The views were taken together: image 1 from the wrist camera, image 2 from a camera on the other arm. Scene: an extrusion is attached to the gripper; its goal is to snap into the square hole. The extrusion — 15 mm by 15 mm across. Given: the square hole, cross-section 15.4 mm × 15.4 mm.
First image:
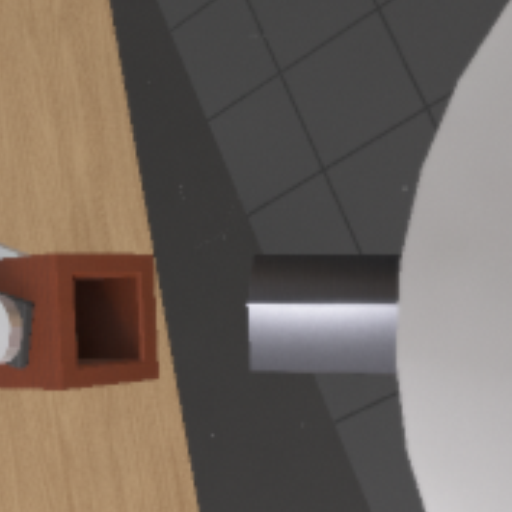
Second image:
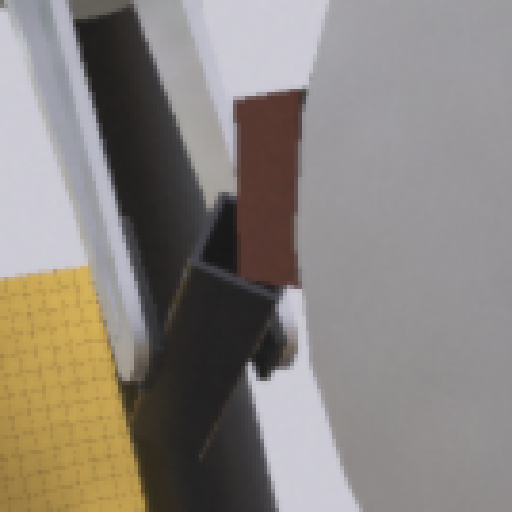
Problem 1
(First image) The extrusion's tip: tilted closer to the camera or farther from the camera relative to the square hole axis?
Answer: Closer

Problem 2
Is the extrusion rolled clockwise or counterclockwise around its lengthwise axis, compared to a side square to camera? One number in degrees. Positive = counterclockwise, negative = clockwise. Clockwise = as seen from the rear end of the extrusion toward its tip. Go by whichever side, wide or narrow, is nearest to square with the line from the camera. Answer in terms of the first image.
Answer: 33

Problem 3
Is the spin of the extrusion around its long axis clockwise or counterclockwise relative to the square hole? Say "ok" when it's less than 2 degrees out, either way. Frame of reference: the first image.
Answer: Counterclockwise

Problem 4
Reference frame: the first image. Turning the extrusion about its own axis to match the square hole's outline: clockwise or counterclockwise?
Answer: Clockwise

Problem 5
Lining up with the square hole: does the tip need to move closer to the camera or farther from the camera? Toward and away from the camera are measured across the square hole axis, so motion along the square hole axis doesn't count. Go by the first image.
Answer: Closer

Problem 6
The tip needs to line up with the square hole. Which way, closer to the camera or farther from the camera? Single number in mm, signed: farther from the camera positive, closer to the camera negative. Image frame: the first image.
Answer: -9.1

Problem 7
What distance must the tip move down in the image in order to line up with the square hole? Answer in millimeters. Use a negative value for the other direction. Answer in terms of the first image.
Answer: 0.2

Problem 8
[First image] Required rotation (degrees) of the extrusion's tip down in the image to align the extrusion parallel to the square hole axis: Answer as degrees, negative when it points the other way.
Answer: 3

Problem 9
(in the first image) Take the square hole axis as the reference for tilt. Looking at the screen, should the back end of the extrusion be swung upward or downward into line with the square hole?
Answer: upward

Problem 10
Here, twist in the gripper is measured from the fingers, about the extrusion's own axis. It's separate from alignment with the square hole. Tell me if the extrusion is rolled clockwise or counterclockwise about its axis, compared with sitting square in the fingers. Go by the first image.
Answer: Counterclockwise
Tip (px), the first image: (252, 312)
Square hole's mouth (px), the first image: (110, 319)
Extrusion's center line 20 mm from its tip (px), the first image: (372, 314)
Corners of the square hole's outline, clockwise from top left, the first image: (75, 276), (139, 275), (142, 359), (79, 365)
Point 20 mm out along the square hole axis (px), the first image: (192, 316)
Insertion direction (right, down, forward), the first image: [-0.75, 0.01, 0.66]
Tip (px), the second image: (249, 244)
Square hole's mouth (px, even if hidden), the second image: (318, 185)
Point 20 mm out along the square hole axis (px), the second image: (262, 184)
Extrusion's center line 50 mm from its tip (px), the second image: (186, 389)
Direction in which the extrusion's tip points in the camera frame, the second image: [0.14, -0.55, -0.82]
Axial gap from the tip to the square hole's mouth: 25.5 mm
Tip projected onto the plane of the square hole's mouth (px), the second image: (319, 253)
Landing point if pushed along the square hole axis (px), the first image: (146, 316)

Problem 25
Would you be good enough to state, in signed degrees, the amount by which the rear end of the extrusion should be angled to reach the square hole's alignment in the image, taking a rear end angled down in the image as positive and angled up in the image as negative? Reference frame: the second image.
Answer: -34°
